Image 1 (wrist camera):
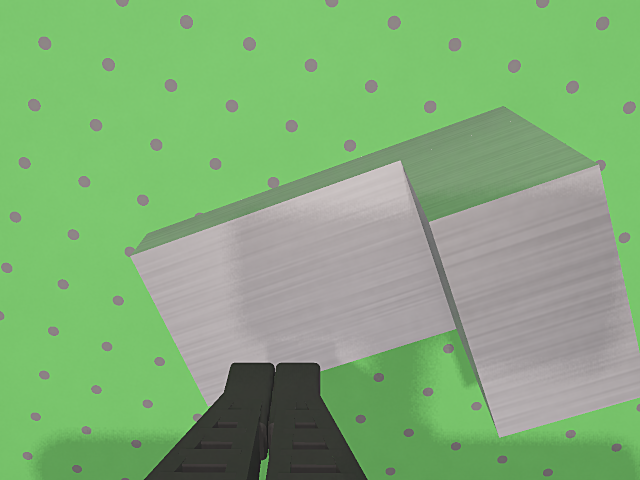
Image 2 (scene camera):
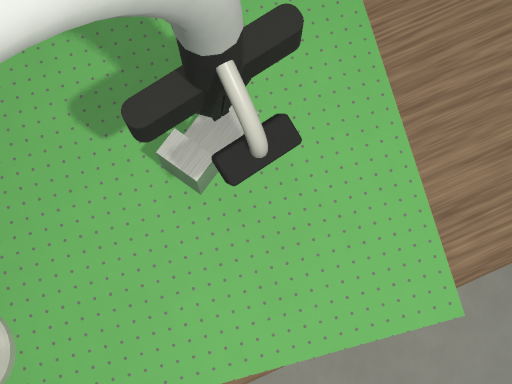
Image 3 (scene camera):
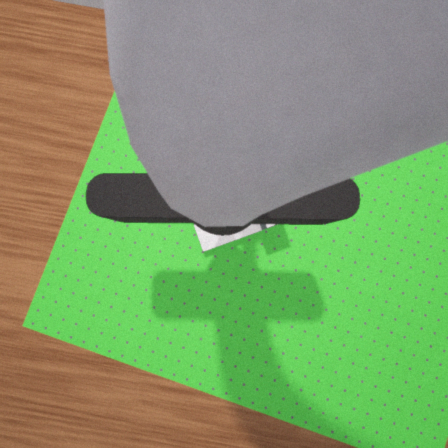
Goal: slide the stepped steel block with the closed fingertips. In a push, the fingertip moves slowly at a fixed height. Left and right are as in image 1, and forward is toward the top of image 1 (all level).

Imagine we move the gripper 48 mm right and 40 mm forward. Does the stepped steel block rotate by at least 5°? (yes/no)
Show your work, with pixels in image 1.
The push goes from (275, 378) to (558, 172).
In image 1, it goes mostly right.
The center of mass is at (412, 263). Projected to the push's height, it's at (434, 333).
The push's line passes above the center of mass.
Pushing right, above the center of mass, turns it clockwise.
Answer: yes

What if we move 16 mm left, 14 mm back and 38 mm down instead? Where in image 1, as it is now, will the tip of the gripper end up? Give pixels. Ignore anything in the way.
(225, 340)
